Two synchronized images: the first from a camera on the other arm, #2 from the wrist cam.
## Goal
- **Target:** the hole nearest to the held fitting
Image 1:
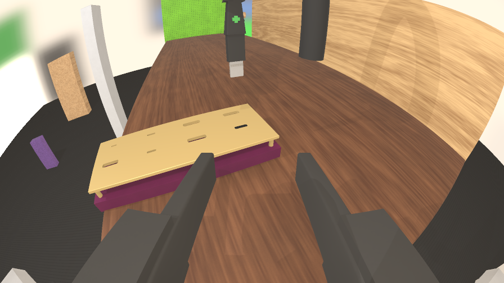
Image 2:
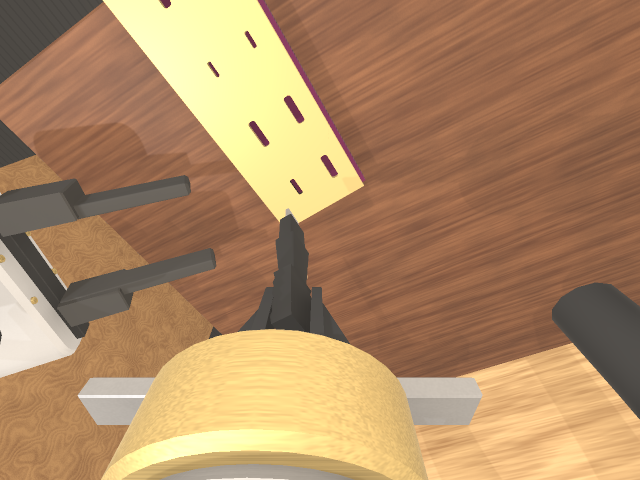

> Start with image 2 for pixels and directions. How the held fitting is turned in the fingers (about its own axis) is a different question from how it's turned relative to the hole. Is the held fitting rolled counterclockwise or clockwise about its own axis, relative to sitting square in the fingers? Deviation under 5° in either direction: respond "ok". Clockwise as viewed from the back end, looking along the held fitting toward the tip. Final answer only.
counterclockwise

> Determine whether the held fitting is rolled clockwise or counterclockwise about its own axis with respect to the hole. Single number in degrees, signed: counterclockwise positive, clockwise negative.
-3

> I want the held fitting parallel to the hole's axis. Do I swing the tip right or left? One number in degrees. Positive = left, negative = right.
-3

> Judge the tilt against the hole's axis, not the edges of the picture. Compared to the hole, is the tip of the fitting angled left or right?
Left.

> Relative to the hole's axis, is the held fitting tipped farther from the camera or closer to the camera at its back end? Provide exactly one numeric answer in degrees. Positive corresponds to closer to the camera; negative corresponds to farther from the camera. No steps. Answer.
3

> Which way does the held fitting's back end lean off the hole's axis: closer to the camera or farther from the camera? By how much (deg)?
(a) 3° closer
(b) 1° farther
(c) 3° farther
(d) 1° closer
a

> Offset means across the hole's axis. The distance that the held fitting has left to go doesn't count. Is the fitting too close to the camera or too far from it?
Too close

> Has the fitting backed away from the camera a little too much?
No

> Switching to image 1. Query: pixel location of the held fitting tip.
(236, 76)

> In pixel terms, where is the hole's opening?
(241, 126)

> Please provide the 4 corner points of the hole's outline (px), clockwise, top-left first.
(234, 127), (246, 124), (247, 125), (235, 129)

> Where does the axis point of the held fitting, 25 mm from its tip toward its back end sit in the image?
(235, 49)

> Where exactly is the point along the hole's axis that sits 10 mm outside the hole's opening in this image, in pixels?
(240, 118)

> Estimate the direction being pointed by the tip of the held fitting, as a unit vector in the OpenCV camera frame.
[0.02, 0.82, 0.57]

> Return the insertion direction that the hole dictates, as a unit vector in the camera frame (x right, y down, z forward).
[-0.02, 0.78, 0.63]

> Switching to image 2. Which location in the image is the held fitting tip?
(291, 216)

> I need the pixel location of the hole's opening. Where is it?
(296, 186)

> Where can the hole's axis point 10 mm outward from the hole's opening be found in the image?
(295, 191)

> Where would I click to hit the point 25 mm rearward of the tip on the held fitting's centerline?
(292, 234)

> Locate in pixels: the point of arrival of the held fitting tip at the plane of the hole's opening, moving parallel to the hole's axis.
(296, 183)

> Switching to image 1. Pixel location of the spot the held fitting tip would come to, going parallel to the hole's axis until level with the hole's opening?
(238, 126)
